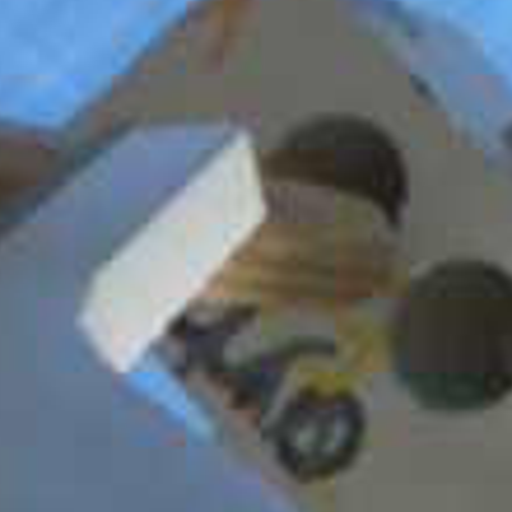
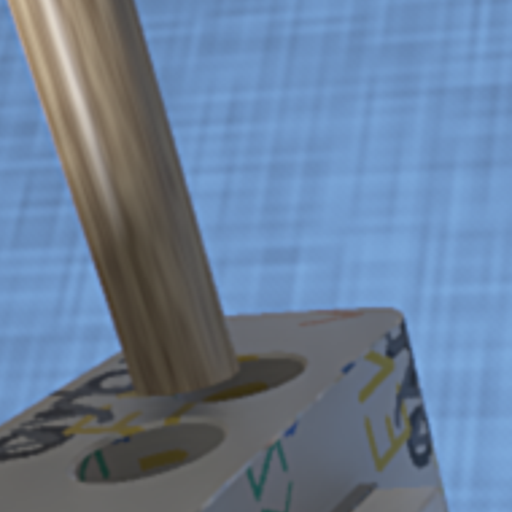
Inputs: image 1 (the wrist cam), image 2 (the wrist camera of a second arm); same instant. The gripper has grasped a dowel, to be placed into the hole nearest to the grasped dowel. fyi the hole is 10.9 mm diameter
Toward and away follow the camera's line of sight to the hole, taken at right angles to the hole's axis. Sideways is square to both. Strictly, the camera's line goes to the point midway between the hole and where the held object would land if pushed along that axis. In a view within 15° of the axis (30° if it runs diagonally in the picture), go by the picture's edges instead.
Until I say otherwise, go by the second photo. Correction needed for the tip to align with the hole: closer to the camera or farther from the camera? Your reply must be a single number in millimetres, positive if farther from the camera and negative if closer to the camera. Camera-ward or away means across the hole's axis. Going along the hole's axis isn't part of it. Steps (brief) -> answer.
The second photo: tip at [188, 379], hole at [240, 376]
The first photo: tip at [339, 252], hole at [332, 190]
Let g be the gap along the axis, d the offset away from the second photo's camera, and s the offset to the right in the second photo
s ≈ -4.1 mm
In the second photo it looks 0.8 mm out along the axis: 0.95 g + 0.31 d + 0.01 s = 0.8
In the first photo it looks -1.4 mm out along the axis: 0.4 g + 0.92 d - 0.04 s = -1.4
Solving: g = 1.7 mm, d = -2.4 mm
=> 2.4
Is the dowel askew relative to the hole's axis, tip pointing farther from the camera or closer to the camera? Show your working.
Tip at [188, 379]
20 mm back along its center line: [116, 142]
If it were straight, that would be at [110, 144]
The difference has a component of 2.2 px farther from the camera
At about 1.56 px/mm, that's 2.2 / 1.56 = 1.4 mm
Its tail end leans asin(1.4 / 20) = 4° that way, so its tip points closer to the camera
=> closer
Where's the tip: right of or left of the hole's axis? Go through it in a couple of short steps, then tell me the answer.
Tip at [188, 379], hole at [240, 376]
Gap along the axis ≈ 1.7 mm
Pushed straight in, it lands at [193, 396]
Its miss has a component of 50.9 px left
Scale that way ≈ 12.32 px/mm
Offset = 50.9 / 12.32 = 4.1 mm
=> left
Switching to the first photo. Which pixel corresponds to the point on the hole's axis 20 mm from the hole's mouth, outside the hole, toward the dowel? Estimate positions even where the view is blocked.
[201, 167]
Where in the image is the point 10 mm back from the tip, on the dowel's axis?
[269, 241]
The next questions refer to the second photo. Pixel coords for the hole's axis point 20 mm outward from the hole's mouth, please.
[172, 153]
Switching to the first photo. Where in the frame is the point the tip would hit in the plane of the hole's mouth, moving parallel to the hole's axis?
[348, 252]
